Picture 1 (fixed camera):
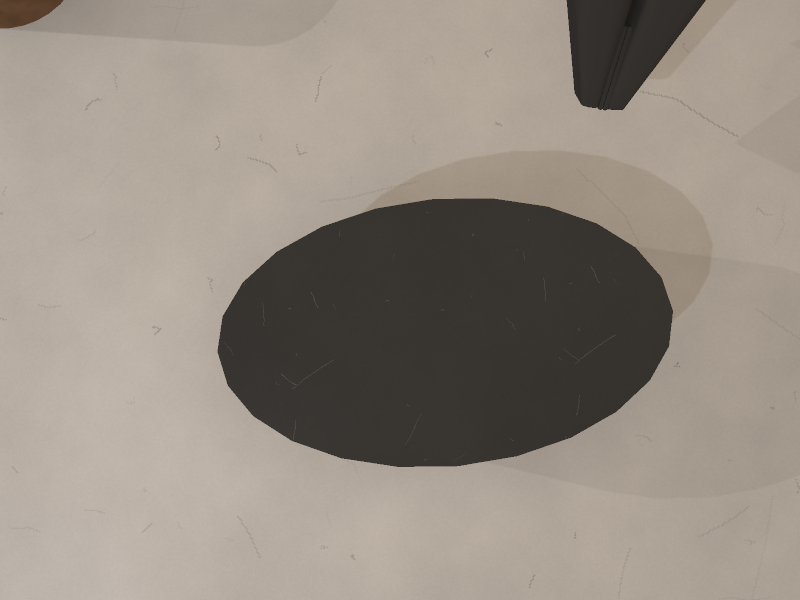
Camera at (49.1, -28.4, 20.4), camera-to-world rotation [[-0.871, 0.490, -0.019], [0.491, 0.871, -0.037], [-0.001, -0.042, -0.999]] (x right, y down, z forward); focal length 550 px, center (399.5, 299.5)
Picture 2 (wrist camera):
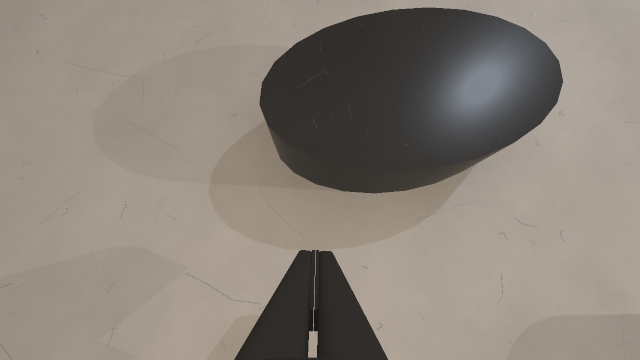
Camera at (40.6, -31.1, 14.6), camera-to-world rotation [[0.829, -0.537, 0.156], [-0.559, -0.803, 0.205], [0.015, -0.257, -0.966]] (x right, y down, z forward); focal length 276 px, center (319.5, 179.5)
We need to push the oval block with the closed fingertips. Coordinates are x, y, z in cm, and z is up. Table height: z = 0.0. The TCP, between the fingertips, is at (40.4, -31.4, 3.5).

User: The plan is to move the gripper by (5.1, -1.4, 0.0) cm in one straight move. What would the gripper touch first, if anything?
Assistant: Nothing
